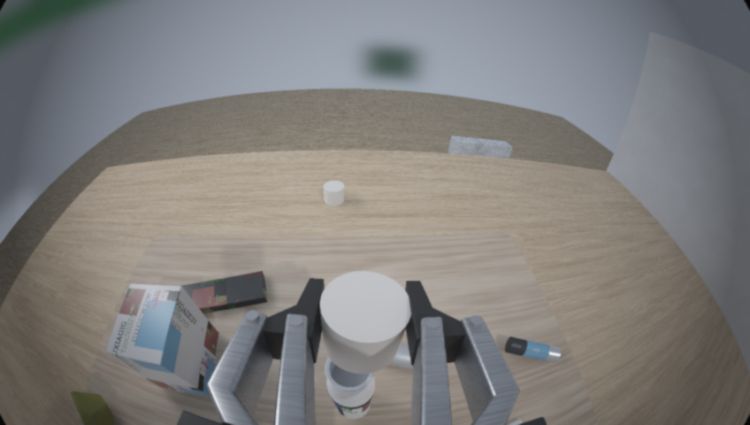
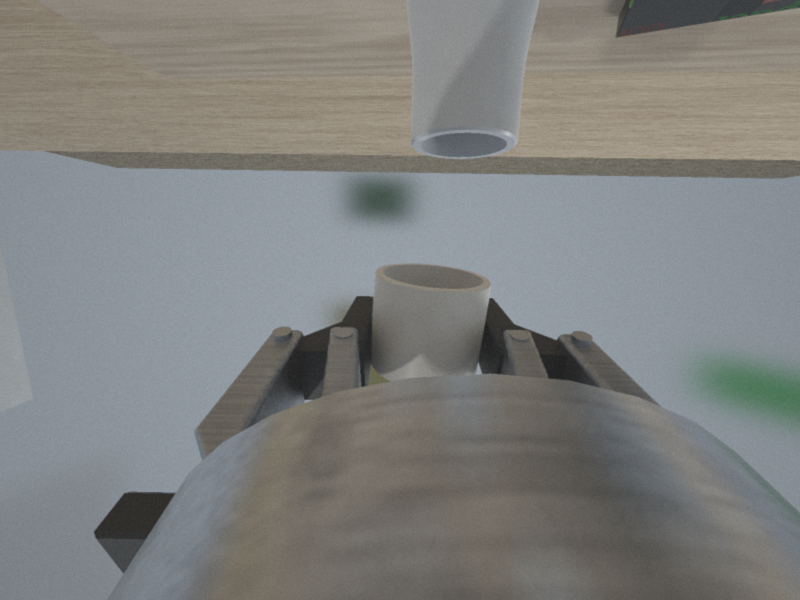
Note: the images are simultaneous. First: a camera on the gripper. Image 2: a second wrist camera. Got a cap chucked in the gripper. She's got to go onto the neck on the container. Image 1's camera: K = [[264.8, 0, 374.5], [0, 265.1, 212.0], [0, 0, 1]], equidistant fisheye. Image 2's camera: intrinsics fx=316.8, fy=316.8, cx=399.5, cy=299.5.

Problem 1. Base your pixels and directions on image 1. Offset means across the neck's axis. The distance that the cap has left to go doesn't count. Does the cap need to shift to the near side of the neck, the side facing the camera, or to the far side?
near
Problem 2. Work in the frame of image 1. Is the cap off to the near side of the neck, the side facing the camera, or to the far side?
far
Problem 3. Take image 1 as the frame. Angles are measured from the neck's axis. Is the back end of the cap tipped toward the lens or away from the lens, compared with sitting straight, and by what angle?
Away from the lens, 6.2°
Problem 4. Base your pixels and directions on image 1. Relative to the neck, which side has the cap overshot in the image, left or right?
Right
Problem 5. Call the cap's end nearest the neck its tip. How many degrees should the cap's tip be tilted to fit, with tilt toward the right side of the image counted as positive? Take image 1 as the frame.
3.4°
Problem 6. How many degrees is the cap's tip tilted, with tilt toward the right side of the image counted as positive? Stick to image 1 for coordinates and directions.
-3.4°
